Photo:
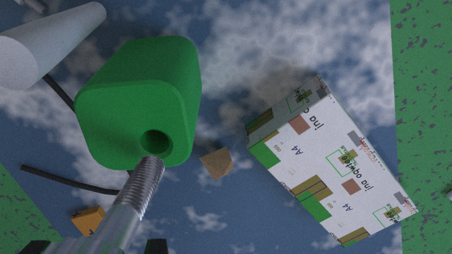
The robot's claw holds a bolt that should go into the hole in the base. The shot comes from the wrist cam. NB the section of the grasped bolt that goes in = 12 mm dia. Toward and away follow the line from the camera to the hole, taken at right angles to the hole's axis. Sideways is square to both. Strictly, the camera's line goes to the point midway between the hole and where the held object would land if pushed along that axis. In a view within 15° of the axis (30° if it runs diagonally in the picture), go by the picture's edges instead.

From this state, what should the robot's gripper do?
Swing the bolt's rear end 6° to the right and 6° further from the camera, pivoting on its tip. Move the bolt 2.3 mm to the left and 4.8 mm nearer to the camera. Then push it straight in.
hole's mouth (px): (154, 144)
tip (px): (152, 165)
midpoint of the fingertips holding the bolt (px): (101, 249)
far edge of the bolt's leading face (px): (148, 176)
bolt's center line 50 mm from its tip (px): (106, 248)
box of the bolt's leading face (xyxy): [139, 154, 165, 176]
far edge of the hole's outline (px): (150, 155)
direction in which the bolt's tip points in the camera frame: [0.06, -0.39, 0.92]
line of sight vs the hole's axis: 36°
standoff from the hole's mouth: 9.0 mm
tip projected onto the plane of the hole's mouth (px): (156, 154)
